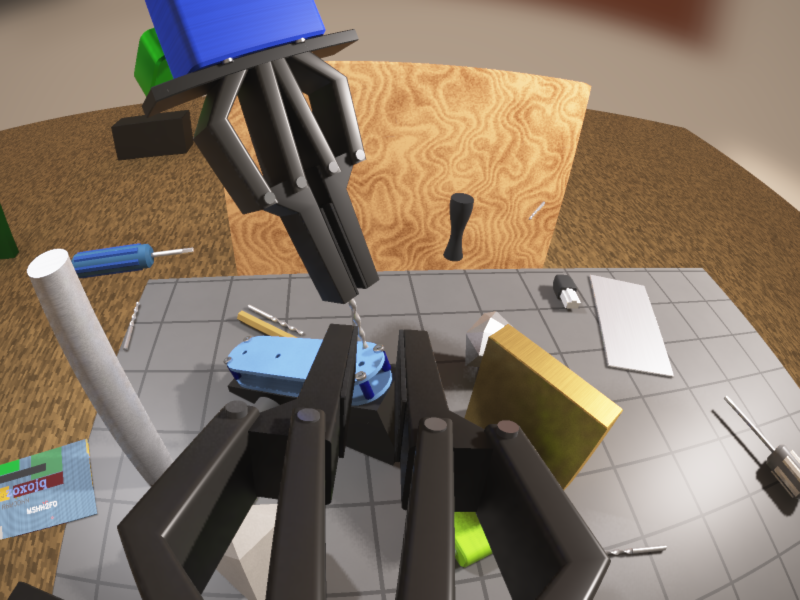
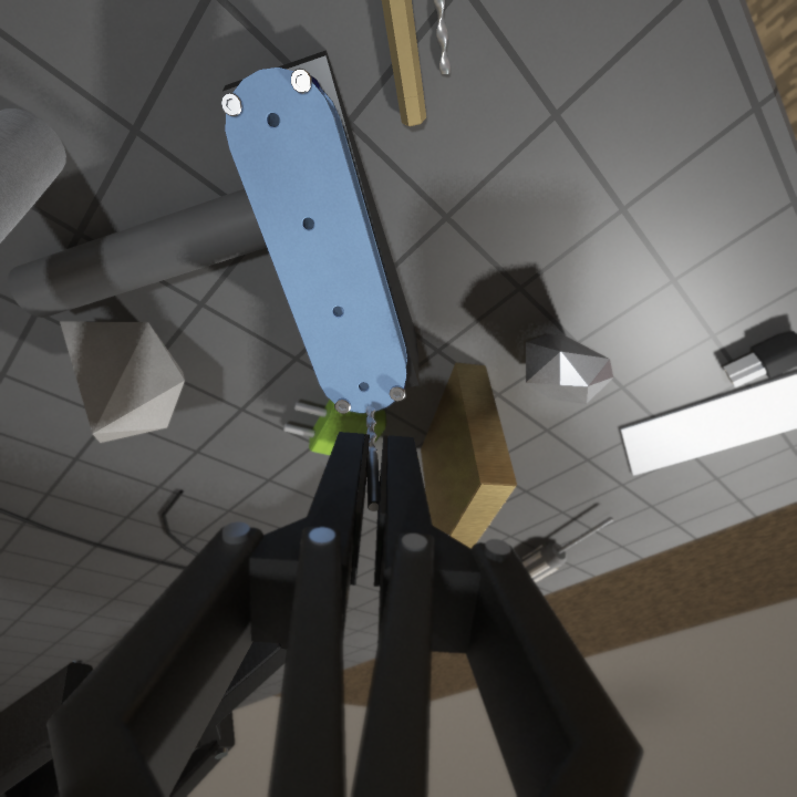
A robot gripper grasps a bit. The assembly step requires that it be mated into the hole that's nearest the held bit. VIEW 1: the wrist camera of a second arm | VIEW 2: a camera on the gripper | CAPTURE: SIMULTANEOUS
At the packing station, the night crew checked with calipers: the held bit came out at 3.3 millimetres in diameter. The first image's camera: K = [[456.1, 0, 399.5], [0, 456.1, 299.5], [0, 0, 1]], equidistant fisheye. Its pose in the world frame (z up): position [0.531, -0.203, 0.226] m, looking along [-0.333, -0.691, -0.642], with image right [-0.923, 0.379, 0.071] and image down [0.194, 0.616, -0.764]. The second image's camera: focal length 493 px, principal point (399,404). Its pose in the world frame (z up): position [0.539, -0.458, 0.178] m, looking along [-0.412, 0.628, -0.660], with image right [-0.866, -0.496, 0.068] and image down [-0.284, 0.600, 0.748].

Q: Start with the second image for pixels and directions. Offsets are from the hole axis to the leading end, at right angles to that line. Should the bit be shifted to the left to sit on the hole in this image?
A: Yes

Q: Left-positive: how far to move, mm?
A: 4.0 mm

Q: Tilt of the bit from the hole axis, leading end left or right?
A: Left

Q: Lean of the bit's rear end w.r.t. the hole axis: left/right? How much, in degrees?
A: Right, 5.6°

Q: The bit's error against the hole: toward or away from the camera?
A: Away

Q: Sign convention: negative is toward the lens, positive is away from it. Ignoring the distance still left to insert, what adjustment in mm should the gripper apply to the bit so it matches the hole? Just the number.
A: -3.3
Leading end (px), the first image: (365,348)
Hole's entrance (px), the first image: (361,363)
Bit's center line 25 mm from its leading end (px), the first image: (352,303)
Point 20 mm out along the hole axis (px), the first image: (347,331)
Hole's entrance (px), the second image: (363,387)
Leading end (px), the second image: (370,408)
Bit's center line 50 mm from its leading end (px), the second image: (373,502)
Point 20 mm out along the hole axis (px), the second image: (357,414)
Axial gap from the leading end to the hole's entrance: 8.7 mm
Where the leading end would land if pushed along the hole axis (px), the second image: (372,397)
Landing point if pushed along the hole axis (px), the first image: (370,361)

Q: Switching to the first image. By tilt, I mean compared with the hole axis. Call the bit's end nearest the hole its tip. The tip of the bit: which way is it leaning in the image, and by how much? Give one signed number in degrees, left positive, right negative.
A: 4.9°
